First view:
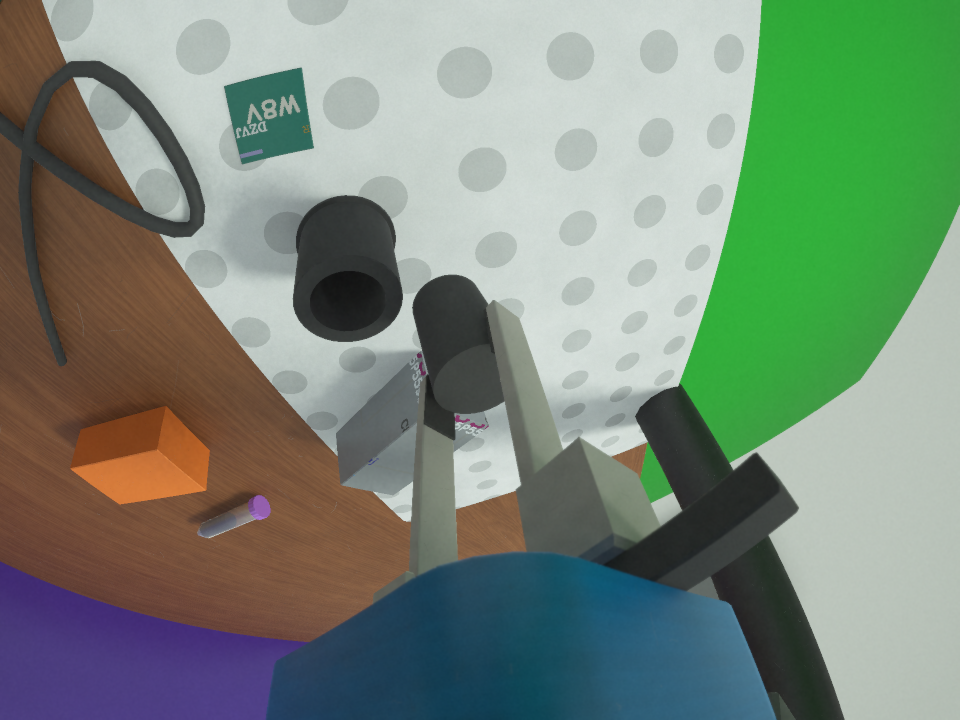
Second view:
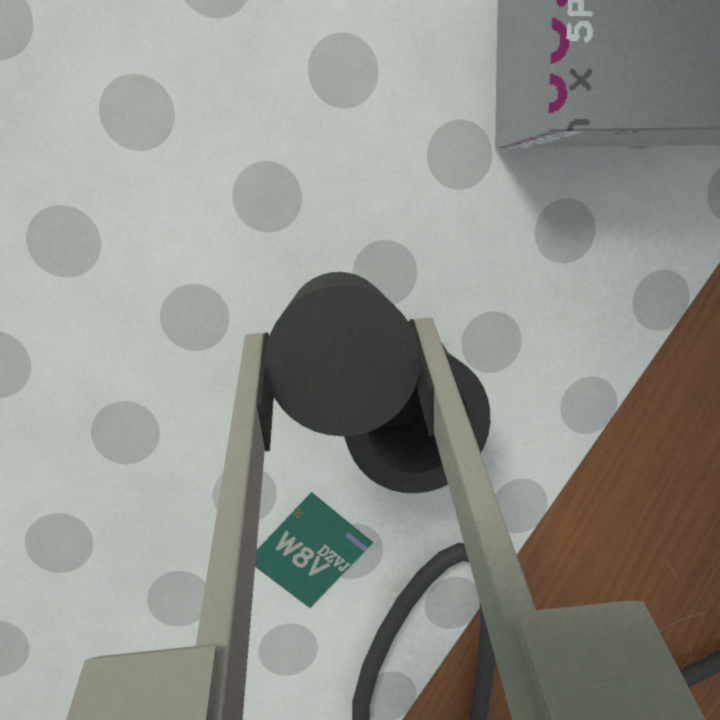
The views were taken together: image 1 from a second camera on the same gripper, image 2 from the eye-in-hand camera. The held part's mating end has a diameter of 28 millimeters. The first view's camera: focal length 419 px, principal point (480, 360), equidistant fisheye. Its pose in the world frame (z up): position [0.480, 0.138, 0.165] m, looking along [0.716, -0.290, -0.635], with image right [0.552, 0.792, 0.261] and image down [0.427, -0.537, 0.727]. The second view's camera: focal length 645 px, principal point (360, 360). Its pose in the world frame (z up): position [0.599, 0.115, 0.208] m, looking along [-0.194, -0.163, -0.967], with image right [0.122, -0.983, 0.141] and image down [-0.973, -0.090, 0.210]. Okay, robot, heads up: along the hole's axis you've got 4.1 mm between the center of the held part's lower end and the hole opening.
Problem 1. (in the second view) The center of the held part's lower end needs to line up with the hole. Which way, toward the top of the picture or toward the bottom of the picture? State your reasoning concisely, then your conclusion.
Leading end at (338, 323), hole at (419, 424)
Gap along the axis ≈ 4.1 mm
Pushed straight in, it lands at (337, 321)
Its miss has a component of 105.4 px toward the top of the picture
Scale that way ≈ 3.66 px/mm
Offset = 105.4 / 3.66 = 28.8 mm
Answer: down
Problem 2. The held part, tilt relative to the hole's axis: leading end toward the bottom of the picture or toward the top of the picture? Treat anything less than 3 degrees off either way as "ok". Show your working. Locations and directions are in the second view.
Leading end at (338, 323)
30 mm back along its center line: (341, 350)
If it were straight, that would be at (354, 346)
The difference has a component of 3.8 px toward the bottom of the picture
At about 4.73 px/mm, that's 3.8 / 4.73 = 0.8 mm
Its rear end leans asin(0.8 / 30) = 2° that way, so its leading end points toward the top of the picture
Answer: ok
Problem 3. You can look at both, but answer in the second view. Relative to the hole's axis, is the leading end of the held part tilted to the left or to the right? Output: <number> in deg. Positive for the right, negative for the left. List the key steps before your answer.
Leading end at (338, 323)
30 mm back along its center line: (341, 350)
If it were straight, that would be at (354, 346)
The difference has a component of 13.3 px to the left
At about 4.79 px/mm, that's 13.3 / 4.79 = 2.8 mm
Its rear end leans asin(2.8 / 30) = 5° that way, so its leading end points to the right
Answer: +5
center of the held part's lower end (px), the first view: (446, 304)
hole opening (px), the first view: (348, 302)
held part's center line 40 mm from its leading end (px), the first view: (479, 379)
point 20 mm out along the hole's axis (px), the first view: (350, 340)
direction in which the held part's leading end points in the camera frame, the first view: [-0.31, -0.66, 0.68]
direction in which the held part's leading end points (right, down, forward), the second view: [-0.05, -0.24, 0.97]
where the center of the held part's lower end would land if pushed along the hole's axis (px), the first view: (444, 297)
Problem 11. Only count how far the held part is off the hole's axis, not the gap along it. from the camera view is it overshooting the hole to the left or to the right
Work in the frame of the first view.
to the right
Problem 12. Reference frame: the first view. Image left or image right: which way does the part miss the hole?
Image right
